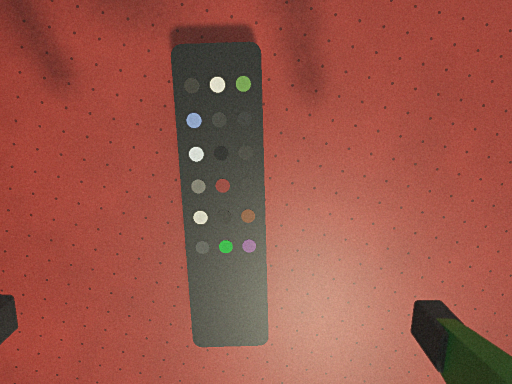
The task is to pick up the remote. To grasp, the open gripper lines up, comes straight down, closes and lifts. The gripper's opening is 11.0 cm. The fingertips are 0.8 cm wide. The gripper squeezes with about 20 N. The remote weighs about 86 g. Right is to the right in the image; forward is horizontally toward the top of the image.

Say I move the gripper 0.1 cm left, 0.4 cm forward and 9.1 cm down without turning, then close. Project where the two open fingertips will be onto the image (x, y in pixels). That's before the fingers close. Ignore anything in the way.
[123, 209] and [336, 212]

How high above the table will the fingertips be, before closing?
1.1 cm

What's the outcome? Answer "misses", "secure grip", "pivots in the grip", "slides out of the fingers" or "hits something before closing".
secure grip
